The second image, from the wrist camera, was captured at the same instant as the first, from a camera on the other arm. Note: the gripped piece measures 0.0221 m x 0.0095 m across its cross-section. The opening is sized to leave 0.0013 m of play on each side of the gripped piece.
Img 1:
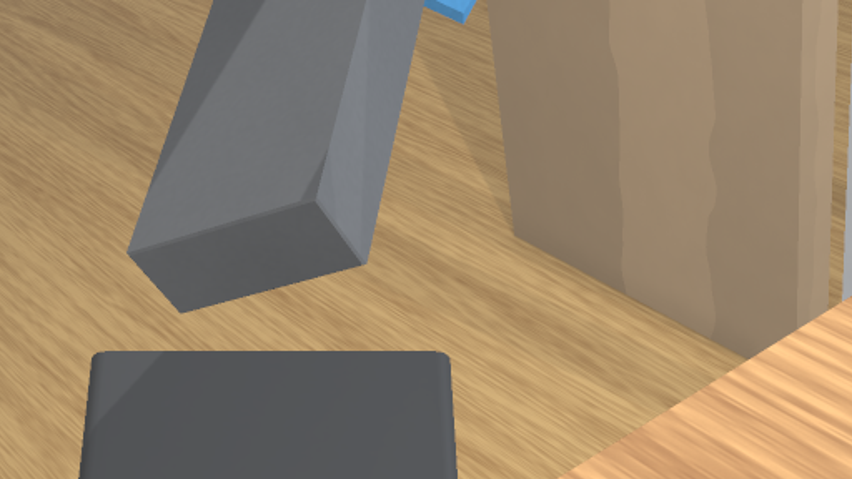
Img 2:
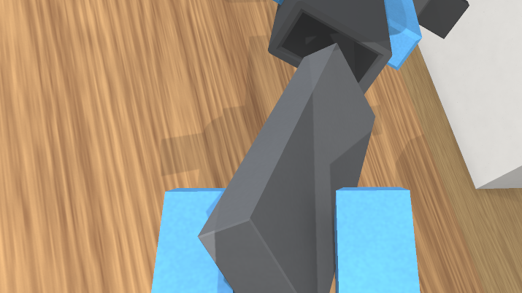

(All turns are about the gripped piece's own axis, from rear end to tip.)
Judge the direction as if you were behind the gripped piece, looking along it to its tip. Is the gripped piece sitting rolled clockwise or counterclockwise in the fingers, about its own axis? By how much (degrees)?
28° counterclockwise
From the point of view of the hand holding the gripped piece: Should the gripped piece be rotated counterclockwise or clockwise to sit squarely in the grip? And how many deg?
28° clockwise
